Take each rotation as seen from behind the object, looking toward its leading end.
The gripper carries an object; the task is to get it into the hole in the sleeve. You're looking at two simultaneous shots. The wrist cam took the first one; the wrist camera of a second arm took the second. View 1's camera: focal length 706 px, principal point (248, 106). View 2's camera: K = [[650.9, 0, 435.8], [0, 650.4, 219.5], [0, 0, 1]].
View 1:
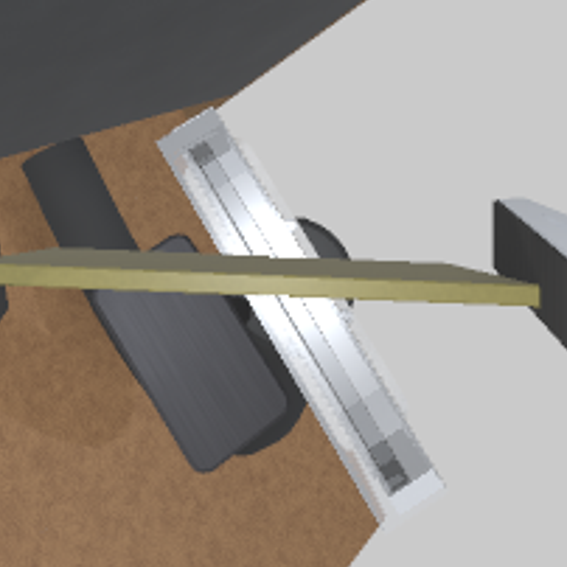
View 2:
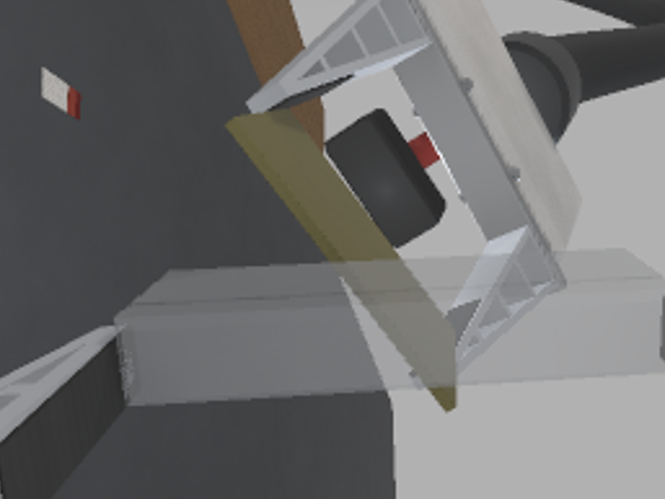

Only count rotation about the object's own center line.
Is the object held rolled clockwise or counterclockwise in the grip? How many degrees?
Clockwise, 7 deg
